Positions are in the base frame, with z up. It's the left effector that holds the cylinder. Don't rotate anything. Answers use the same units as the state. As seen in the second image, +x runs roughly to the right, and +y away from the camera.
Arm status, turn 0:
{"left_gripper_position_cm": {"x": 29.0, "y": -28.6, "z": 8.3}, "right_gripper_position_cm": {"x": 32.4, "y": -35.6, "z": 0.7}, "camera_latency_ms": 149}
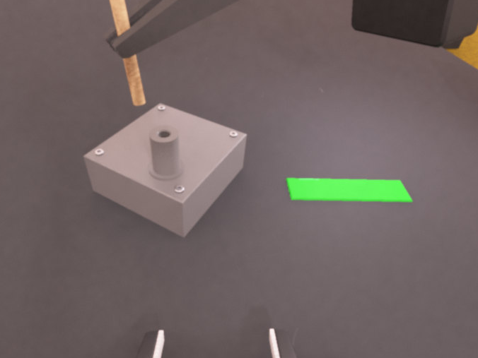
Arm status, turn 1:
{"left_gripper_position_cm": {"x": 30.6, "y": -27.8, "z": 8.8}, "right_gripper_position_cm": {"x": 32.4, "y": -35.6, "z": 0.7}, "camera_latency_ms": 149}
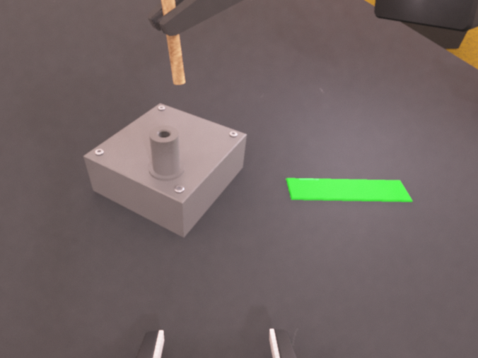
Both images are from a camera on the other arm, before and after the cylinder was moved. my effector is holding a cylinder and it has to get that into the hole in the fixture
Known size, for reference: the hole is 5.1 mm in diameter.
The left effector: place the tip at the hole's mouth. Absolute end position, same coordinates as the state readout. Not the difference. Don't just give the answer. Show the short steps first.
Now at {"x": 30.6, "y": -27.8, "z": 8.8}
Move by {"x": -0.7, "y": -0.6, "z": -2.1}
x: 30.6 - 0.7 = 29.9
y: -27.8 - 0.6 = -28.4
z: 8.8 - 2.1 = 6.7
Answer: {"x": 29.9, "y": -28.4, "z": 6.7}

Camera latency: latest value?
149 ms
